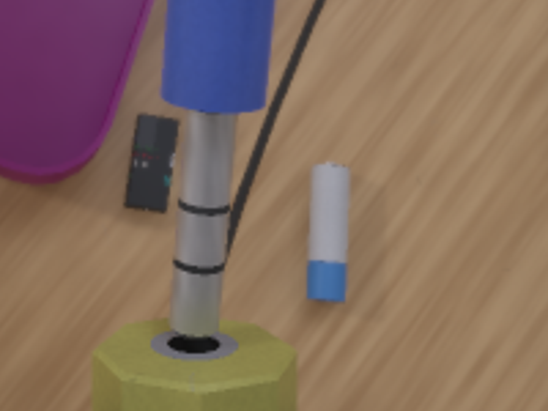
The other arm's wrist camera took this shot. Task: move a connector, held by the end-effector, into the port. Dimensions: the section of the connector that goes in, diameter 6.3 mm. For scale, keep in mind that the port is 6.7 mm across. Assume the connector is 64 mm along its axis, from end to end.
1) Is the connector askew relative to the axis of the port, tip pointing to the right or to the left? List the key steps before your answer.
Tip at (193, 331)
30 mm back along its center line: (212, 99)
If it were straight, that would be at (192, 93)
The difference has a component of 20.2 px to the right
At about 8.26 px/mm, that's 20.2 / 8.26 = 2.4 mm
Its rear end leans asin(2.4 / 30) = 5° that way, so its tip points to the left
So: left
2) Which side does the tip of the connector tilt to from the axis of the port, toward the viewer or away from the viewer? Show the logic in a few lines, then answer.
If it were straight, the connector would be seen about 71° from end-on
It's seen about 64° from end-on
Its rear end leans 71 - 64 = 7° toward the viewer, so its tip points away from the viewer
So: away
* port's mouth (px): (193, 344)
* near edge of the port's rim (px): (194, 354)
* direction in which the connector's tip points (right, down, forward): [-0.06, 0.98, 0.19]
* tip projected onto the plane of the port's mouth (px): (193, 344)
